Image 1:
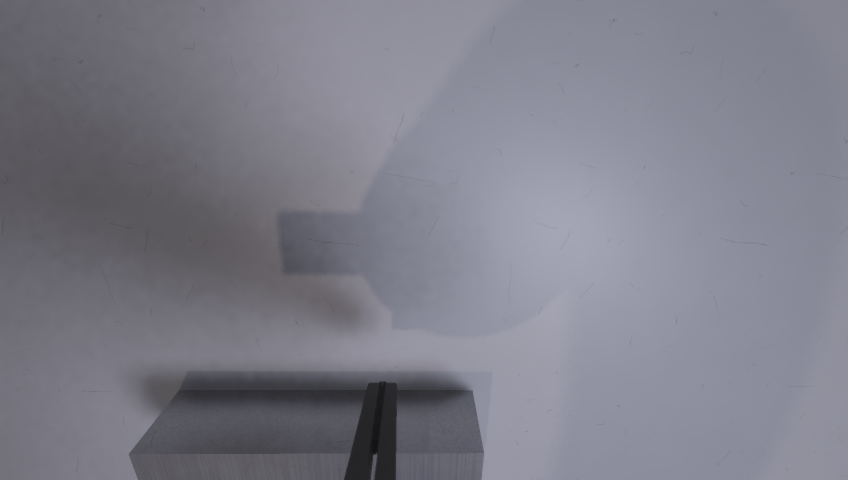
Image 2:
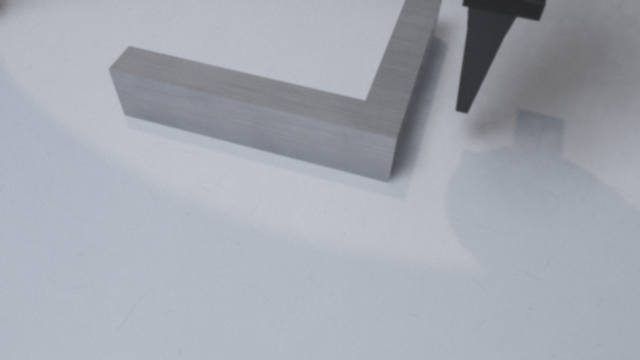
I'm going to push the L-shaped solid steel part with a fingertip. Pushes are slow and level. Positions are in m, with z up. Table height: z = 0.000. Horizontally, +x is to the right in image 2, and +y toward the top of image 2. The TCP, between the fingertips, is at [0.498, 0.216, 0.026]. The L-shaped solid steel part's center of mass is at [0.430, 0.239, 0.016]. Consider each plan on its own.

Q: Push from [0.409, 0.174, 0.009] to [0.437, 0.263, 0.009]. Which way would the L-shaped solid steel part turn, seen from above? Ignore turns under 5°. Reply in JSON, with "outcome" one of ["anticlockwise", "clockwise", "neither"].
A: {"outcome": "neither"}

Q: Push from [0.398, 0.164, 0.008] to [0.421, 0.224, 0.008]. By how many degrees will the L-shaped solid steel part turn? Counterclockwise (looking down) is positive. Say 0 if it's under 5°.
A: 0

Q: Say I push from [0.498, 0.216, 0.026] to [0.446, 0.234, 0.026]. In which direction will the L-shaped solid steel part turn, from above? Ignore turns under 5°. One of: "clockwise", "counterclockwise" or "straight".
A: straight

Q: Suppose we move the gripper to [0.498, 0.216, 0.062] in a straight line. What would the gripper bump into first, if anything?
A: Nothing

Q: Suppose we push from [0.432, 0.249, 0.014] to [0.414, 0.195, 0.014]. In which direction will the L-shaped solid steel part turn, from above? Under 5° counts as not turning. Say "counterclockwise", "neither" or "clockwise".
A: neither

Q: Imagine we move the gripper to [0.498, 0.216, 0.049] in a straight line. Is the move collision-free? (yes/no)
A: yes

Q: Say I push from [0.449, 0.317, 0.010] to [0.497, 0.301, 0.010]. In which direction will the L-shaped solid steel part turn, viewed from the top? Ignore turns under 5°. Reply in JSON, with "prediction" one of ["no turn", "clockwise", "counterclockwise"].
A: {"prediction": "clockwise"}

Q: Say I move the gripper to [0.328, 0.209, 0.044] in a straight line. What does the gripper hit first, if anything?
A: The L-shaped solid steel part

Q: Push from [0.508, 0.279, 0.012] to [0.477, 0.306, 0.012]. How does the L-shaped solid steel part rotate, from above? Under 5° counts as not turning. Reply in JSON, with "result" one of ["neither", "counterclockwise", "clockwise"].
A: {"result": "counterclockwise"}

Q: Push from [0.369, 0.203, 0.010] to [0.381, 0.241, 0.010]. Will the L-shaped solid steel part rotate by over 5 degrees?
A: Yes

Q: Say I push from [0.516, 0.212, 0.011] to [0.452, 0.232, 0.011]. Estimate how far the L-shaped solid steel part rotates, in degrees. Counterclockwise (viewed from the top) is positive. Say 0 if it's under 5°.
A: 0

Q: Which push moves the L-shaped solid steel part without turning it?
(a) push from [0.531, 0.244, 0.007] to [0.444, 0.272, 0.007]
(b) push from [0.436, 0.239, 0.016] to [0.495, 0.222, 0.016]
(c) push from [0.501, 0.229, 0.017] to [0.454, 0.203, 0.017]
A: (b)

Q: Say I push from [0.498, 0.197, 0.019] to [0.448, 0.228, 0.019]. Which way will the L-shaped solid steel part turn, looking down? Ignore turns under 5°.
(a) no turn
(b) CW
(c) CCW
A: a

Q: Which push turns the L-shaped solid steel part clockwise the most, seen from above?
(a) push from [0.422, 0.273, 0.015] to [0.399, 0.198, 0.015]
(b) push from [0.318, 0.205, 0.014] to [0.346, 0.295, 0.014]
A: (b)

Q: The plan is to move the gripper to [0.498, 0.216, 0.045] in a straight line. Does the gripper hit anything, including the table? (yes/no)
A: no
